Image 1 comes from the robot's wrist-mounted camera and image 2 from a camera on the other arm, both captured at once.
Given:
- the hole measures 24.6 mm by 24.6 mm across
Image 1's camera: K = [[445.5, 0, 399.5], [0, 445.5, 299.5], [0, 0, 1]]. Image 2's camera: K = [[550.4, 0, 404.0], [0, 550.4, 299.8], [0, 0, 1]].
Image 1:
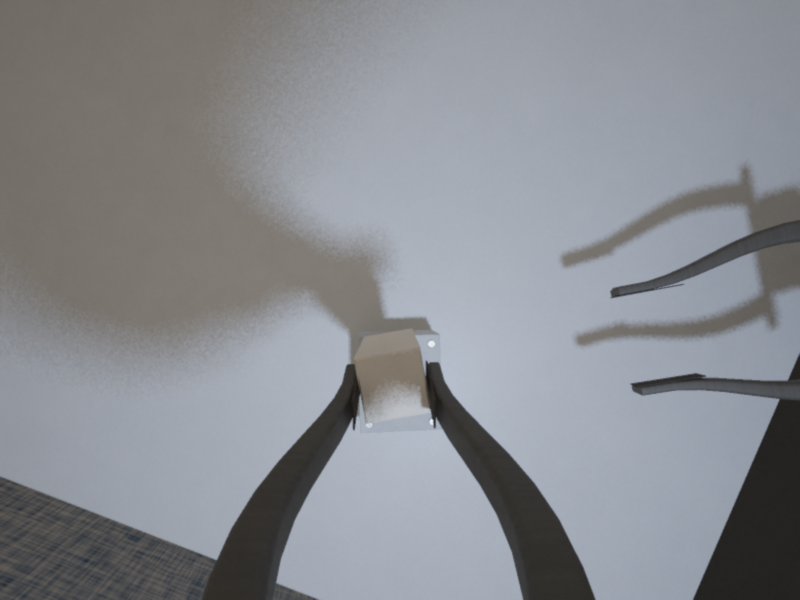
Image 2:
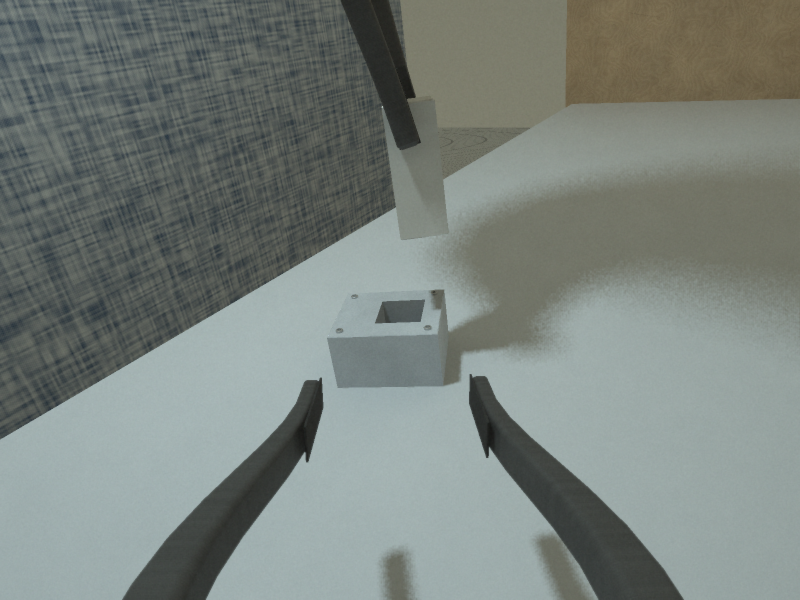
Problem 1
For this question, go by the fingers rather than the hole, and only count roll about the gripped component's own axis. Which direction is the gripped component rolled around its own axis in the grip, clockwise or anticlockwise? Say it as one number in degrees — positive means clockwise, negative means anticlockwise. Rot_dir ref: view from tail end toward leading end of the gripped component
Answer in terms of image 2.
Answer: -9
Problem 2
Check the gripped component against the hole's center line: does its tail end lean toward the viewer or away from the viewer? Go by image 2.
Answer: Away
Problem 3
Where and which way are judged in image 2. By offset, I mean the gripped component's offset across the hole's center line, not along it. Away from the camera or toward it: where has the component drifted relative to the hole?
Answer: Away from it
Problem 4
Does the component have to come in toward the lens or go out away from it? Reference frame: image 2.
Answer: in
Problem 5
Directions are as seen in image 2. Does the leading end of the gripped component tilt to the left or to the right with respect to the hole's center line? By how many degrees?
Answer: Right, 1°
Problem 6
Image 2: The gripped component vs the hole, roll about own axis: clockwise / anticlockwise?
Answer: Anticlockwise
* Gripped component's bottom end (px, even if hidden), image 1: (392, 355)
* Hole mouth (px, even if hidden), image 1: (399, 372)
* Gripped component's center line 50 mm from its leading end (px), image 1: (392, 377)
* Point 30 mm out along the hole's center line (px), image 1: (404, 382)
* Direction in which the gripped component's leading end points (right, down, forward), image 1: [-0.02, -0.04, 1.00]
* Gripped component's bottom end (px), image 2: (423, 230)
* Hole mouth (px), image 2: (400, 311)
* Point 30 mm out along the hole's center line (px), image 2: (393, 260)
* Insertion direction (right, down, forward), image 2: [0.12, 0.88, 0.46]
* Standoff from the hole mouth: 43.0 mm
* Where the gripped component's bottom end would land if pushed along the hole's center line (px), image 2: (431, 304)
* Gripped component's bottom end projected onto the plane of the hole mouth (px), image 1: (387, 345)
